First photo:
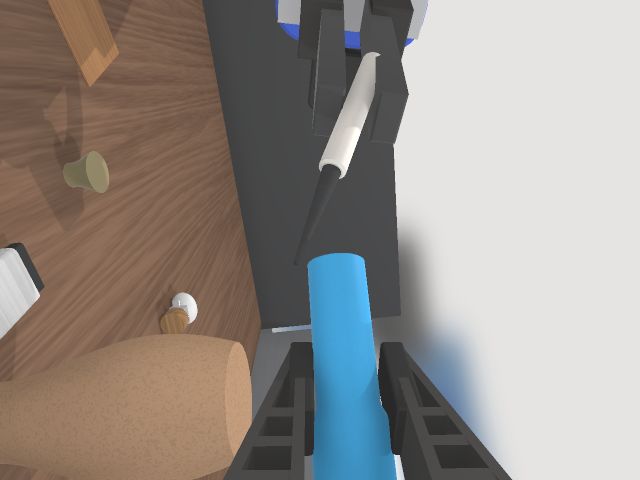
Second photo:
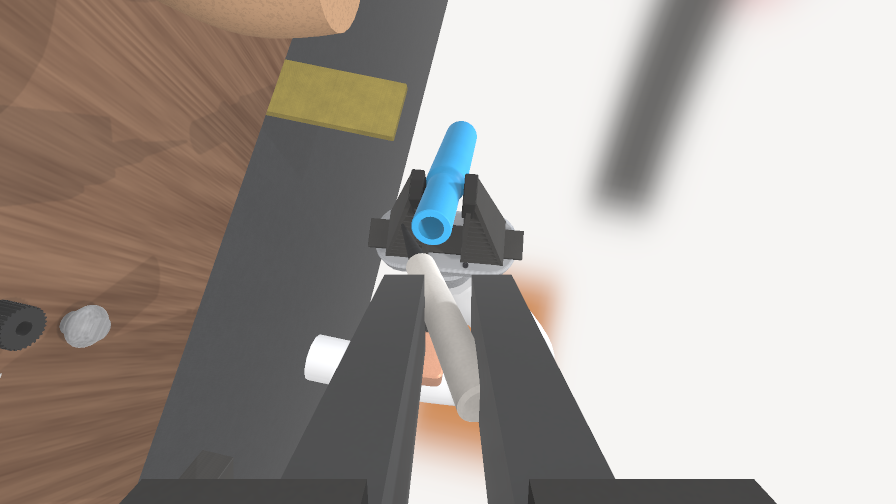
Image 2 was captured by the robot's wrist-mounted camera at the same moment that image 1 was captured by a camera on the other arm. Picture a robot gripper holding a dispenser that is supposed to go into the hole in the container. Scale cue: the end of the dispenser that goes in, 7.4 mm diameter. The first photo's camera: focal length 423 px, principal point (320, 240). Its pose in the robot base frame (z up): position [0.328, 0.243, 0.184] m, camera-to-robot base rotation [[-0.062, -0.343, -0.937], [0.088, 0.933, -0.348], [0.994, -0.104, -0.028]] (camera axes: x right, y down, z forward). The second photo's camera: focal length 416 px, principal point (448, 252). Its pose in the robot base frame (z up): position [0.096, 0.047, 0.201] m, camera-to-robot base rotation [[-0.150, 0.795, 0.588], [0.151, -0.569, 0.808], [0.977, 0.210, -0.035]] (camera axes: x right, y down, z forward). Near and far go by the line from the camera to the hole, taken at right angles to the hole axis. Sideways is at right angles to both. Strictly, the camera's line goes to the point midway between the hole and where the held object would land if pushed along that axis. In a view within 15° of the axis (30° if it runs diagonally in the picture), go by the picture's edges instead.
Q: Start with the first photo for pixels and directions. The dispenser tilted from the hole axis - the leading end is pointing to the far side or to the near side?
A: near side

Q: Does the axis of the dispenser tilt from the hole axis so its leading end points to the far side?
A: no

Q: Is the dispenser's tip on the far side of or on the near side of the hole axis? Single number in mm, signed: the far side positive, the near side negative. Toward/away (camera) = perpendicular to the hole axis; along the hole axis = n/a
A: -0.5

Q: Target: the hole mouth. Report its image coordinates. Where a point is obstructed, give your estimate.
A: (335, 262)

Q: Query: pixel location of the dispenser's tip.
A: (295, 263)

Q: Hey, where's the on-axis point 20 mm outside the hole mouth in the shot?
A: (331, 207)

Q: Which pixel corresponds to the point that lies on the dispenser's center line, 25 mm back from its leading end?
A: (318, 204)

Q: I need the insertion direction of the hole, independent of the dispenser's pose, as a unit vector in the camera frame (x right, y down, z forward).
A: [0.07, 0.92, -0.39]

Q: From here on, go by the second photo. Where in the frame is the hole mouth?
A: (431, 228)

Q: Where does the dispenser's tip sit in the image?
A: (402, 225)

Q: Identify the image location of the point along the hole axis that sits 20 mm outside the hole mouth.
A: (423, 252)

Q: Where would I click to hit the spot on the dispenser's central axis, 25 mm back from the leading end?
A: (412, 247)

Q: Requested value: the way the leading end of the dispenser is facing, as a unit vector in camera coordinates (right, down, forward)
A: [-0.25, -0.41, 0.88]

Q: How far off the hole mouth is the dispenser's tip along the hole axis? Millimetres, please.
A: 0.4 mm

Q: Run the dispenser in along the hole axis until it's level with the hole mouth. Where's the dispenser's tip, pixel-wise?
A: (402, 224)

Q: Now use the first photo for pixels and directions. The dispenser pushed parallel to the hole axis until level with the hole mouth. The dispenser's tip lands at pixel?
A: (295, 265)
